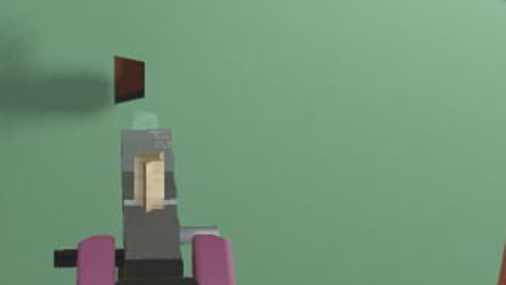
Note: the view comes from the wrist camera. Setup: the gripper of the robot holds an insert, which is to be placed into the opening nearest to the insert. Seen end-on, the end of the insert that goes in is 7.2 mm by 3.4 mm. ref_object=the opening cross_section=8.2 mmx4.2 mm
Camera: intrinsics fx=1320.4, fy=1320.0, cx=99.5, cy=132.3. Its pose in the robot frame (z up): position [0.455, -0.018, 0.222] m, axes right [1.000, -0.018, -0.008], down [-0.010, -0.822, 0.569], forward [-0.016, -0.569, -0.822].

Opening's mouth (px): [129, 80]
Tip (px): [144, 129]
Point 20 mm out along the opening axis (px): [131, 158]
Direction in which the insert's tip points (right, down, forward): [0.00, -0.54, 0.84]
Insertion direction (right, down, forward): [0.01, -0.57, 0.82]
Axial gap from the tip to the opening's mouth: 10.5 mm
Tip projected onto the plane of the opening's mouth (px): [143, 89]
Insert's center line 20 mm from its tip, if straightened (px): [148, 215]
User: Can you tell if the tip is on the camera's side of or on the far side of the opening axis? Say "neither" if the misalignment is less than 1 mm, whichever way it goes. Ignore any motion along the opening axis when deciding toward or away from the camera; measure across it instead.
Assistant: Far side
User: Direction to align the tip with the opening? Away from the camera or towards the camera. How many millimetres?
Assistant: 1.8 mm towards
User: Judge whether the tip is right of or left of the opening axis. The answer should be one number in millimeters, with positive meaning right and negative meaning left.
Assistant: 2.0
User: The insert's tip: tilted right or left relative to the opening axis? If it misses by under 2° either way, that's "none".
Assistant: none
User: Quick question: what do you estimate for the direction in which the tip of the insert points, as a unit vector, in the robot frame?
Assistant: [-0.01, -0.04, -1.00]
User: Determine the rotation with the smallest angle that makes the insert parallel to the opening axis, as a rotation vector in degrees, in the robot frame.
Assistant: [2, -1, 0]
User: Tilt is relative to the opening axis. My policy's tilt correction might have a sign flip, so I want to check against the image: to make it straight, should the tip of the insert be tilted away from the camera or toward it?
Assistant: The tip should be tilted toward the camera.
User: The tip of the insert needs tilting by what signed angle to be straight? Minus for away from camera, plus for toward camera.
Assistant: +2°
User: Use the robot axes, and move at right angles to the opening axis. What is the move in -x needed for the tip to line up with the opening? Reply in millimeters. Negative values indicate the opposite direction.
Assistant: 2.1
